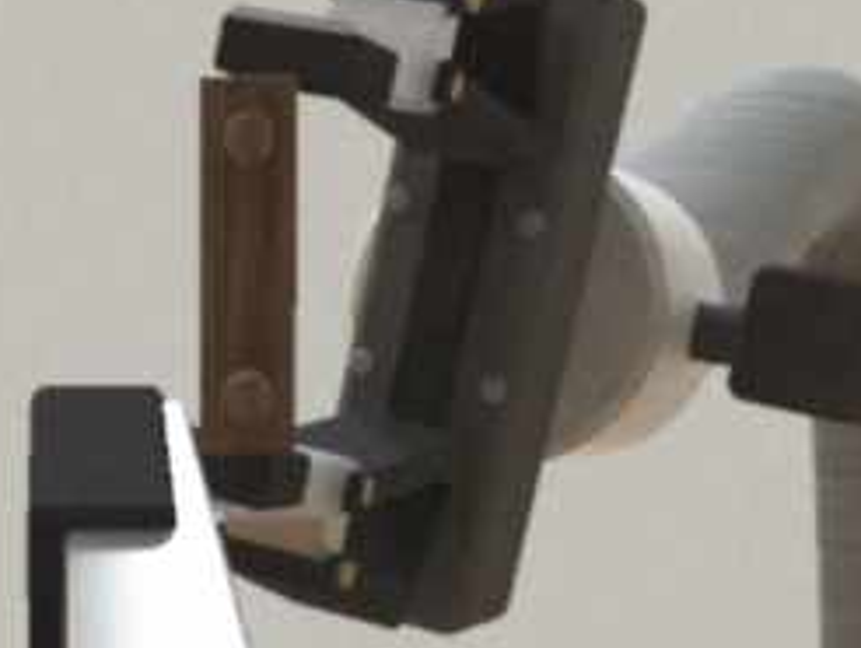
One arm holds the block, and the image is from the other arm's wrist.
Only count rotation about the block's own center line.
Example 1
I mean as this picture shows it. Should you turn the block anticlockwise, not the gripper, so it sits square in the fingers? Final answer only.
no
